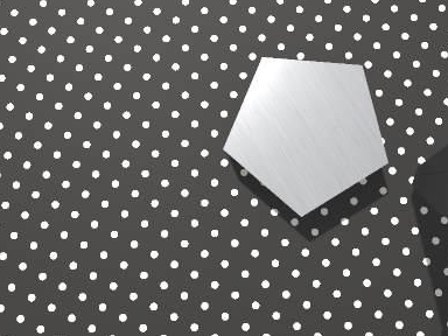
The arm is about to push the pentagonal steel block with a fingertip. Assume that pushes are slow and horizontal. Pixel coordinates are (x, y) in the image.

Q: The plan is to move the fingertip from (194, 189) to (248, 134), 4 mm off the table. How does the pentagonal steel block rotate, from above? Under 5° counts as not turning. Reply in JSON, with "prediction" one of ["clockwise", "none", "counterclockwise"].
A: {"prediction": "clockwise"}
